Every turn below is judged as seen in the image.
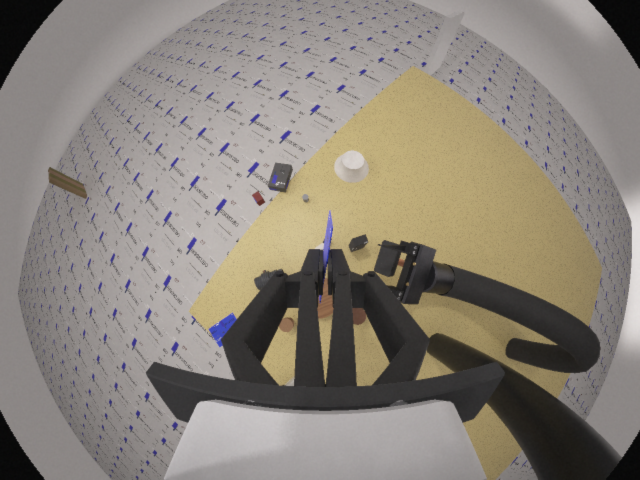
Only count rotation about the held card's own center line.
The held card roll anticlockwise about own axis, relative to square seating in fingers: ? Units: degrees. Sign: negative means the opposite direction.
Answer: -8.7
